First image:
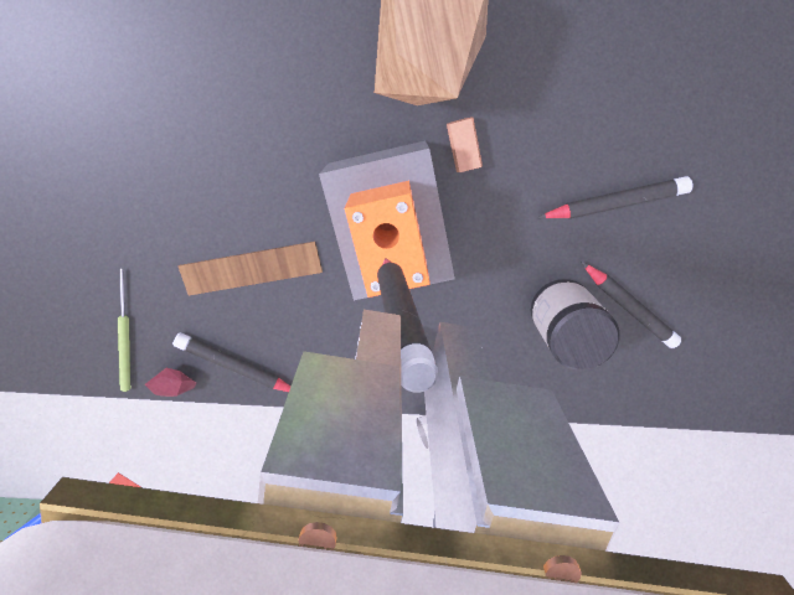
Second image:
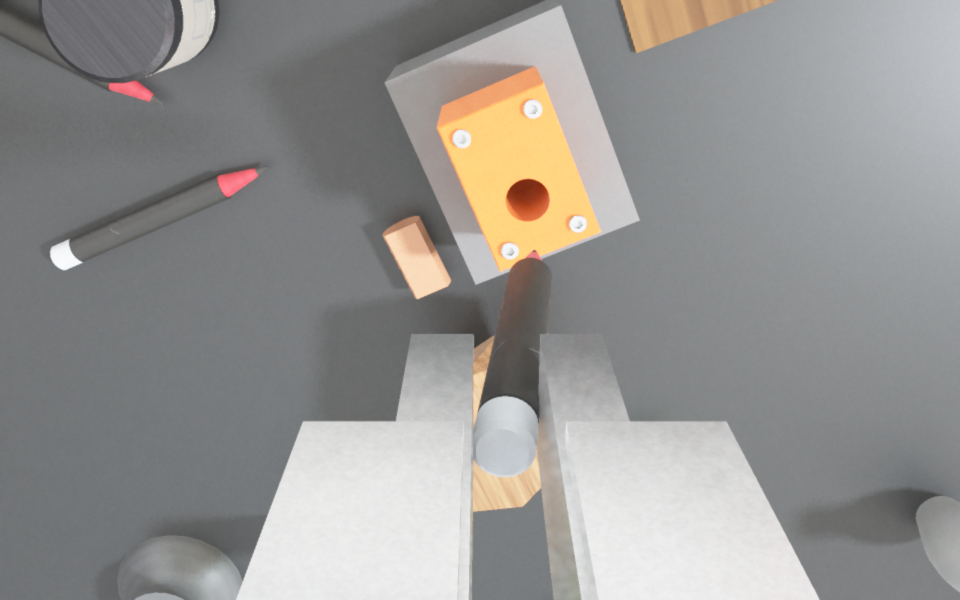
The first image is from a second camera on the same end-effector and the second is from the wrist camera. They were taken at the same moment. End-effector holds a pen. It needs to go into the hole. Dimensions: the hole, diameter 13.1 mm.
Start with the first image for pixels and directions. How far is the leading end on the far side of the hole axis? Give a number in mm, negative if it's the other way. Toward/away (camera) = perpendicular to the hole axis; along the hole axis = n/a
-1.6
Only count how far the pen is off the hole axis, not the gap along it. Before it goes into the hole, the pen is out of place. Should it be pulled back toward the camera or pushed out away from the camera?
Pushed out
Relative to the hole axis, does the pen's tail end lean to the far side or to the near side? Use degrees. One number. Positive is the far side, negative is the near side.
0
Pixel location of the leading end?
[385, 259]
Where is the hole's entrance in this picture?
[386, 236]
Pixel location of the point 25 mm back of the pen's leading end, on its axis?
[391, 280]
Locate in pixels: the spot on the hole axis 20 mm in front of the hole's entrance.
[385, 247]
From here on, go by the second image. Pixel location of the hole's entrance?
[527, 200]
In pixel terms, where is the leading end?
[534, 251]
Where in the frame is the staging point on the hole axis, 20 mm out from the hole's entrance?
[531, 219]
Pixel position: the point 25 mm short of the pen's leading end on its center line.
[528, 287]
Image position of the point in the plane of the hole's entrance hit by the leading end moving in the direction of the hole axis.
[526, 205]
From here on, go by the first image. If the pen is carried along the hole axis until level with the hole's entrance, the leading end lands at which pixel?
[387, 233]
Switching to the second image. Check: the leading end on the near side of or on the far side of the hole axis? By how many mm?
1.5 mm to the far side
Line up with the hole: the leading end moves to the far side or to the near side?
Near side
